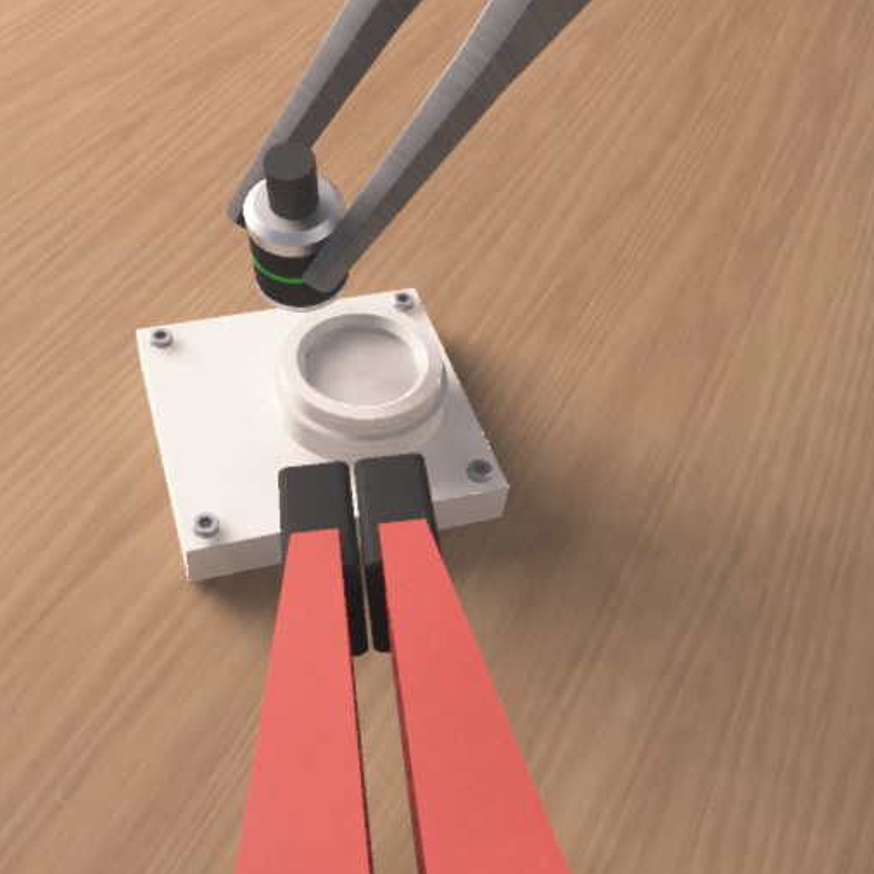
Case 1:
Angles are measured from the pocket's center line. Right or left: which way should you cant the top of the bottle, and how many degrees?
Right, 5 degrees

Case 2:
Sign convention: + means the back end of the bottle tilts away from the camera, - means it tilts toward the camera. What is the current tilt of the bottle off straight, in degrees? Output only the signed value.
-10

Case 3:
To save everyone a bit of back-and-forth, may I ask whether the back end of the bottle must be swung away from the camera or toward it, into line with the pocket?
Away

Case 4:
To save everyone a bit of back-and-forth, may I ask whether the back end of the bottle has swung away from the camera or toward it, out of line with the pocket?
Toward

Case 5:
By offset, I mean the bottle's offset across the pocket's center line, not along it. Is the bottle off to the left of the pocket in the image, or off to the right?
It's off to the left.

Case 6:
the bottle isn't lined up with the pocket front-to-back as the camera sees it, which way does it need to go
forward, toward the camera

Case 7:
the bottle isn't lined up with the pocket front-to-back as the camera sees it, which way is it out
back, away from the camera

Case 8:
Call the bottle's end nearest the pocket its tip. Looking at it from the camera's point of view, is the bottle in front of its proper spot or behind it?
behind
